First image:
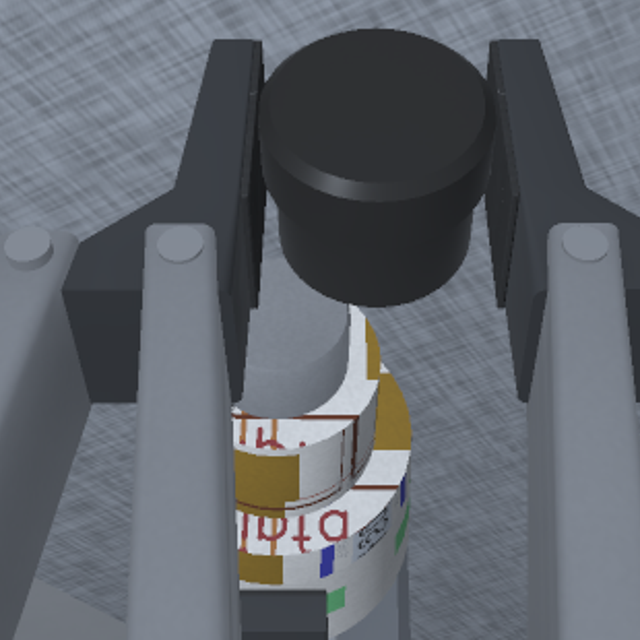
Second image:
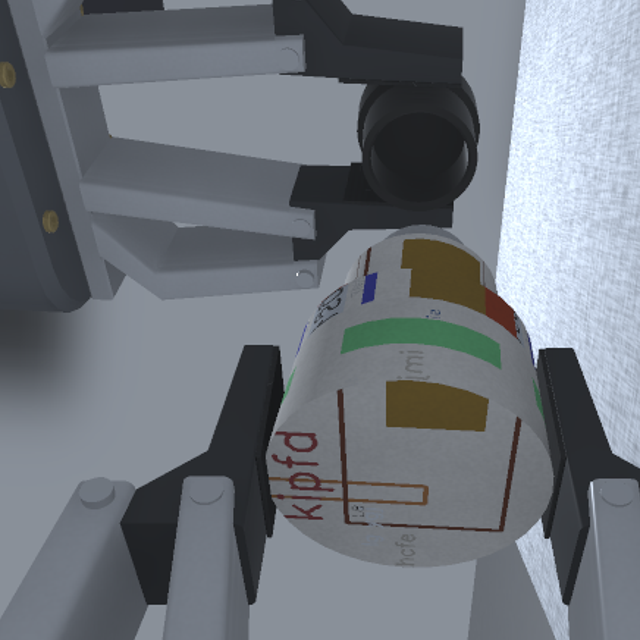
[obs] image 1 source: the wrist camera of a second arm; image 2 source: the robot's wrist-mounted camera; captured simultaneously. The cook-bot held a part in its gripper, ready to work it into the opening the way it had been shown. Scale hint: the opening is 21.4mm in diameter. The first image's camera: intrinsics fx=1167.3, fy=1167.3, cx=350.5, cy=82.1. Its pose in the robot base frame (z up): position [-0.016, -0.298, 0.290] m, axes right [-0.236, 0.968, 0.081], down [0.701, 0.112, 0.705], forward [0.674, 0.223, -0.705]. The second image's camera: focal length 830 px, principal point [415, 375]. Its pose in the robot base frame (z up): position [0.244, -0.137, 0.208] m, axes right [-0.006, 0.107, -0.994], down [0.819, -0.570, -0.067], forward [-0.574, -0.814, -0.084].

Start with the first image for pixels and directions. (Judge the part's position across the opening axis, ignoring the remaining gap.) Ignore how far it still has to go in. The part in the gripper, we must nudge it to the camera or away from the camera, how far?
To the camera, 1.2 mm.
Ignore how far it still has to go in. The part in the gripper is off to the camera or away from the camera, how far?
Away from the camera, 1.2 mm.
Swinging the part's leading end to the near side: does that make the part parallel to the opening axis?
Yes
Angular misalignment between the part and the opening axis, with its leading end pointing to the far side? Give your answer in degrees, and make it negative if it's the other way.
3
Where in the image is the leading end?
[278, 311]
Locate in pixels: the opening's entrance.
[374, 227]
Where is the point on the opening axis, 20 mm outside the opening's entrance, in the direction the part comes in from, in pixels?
[372, 313]
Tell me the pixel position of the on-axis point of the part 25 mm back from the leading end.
[280, 408]
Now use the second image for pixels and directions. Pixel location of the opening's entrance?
[419, 160]
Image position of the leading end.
[422, 265]
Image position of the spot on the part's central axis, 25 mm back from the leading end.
[417, 342]
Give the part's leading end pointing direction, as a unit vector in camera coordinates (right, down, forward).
[0.04, -0.68, 0.73]
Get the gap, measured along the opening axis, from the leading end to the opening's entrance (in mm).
20.5
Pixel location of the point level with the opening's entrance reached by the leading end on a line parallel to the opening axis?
[420, 215]
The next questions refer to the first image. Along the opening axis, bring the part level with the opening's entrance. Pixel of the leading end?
[271, 223]
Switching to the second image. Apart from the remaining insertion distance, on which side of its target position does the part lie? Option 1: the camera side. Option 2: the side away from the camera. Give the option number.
2
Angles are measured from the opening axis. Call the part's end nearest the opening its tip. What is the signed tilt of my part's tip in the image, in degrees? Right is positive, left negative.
4°
